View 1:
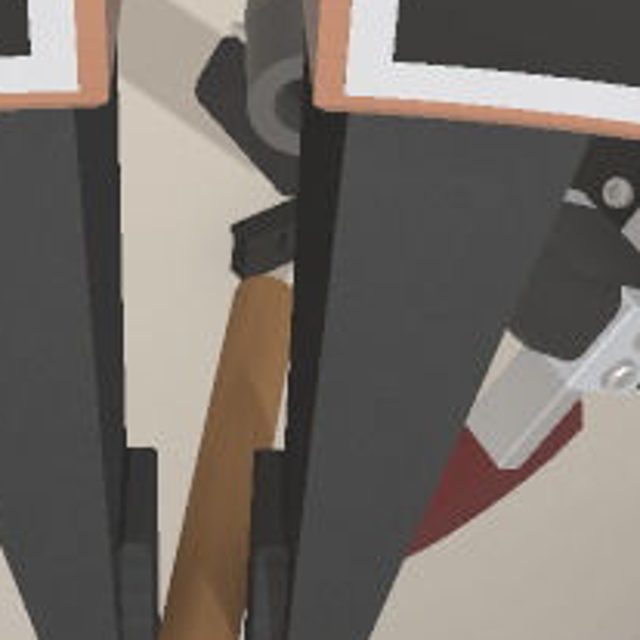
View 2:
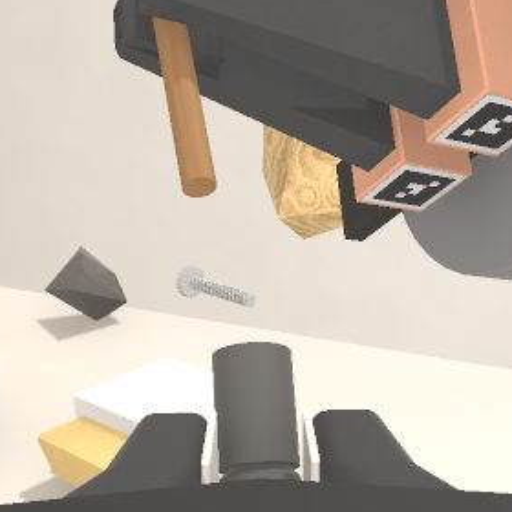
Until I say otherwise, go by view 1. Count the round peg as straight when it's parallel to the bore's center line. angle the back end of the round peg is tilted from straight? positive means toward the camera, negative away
-2.7°

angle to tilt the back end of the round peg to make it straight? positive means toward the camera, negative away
+2.7°

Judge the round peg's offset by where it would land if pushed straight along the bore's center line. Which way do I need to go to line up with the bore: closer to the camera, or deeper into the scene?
Closer to the camera.

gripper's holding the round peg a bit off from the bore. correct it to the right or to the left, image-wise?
to the right

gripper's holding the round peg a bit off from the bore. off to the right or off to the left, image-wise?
to the left

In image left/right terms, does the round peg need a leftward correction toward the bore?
No

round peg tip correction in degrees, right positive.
-8.2
